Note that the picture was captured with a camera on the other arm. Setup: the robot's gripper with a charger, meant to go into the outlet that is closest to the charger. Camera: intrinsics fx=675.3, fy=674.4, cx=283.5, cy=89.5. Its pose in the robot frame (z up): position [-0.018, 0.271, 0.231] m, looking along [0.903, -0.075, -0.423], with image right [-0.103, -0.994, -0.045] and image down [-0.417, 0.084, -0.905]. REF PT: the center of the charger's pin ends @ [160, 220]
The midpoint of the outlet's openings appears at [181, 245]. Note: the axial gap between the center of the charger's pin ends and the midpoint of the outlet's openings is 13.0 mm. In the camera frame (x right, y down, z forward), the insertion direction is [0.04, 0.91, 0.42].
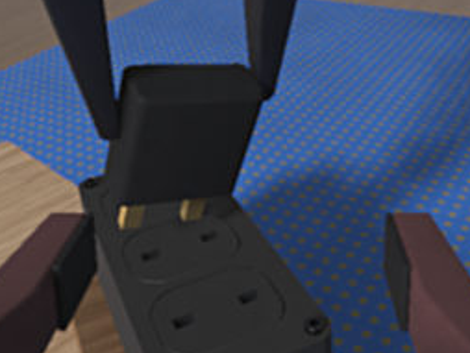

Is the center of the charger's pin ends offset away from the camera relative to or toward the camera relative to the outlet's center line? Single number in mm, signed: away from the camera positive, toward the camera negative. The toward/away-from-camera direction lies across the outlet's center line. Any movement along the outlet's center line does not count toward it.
-1
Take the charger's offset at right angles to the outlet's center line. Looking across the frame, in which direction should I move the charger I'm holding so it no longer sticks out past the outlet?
To the right.
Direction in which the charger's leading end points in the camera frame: [-0.28, 0.80, 0.54]
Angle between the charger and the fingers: 17 deg
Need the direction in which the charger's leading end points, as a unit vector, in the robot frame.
[0.18, 0.30, -0.94]
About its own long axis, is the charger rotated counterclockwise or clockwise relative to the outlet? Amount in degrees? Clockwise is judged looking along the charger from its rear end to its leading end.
0 deg
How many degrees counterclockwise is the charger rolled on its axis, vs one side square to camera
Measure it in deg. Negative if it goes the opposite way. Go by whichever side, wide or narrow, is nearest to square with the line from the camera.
27
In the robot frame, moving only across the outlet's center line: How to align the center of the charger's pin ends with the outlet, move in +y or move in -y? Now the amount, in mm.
6 mm -y
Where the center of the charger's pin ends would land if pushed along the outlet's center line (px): [164, 250]
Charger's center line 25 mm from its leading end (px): [173, 168]
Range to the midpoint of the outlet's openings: 25.2 cm
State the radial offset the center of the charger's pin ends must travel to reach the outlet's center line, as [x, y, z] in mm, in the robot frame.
[2.1, -5.9, 0.0]
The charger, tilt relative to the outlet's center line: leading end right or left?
Left
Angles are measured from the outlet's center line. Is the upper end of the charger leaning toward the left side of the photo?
No
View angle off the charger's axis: 44 deg
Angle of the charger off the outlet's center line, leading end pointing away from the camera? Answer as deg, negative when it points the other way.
13
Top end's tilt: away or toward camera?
toward
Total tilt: 21 deg
